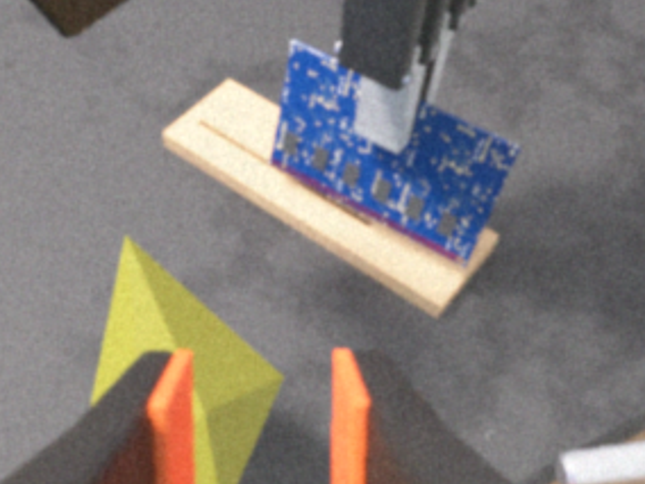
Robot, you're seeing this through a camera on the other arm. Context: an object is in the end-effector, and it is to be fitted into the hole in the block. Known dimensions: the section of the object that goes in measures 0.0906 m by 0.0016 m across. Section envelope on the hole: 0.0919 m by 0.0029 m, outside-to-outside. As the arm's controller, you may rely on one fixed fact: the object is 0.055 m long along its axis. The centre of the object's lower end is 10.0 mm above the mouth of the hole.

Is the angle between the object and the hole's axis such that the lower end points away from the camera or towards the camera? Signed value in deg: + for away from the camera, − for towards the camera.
-12
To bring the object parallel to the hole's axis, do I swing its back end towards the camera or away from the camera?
towards
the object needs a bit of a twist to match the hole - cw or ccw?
cw
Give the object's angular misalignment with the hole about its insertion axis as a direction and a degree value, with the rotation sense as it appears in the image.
anticlockwise 4 deg
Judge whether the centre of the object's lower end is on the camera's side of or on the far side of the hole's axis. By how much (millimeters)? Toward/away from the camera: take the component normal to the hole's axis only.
camera's side, 27.1 mm
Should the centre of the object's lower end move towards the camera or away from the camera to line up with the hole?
away
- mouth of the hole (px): (281,170)
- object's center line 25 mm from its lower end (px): (380,161)
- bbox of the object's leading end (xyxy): [272, 165, 461, 265]
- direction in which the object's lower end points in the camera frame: [-0.17, 0.69, 0.70]
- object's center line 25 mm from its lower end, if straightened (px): (372,169)
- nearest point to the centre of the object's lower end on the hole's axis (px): (282,153)
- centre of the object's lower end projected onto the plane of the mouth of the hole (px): (360,229)
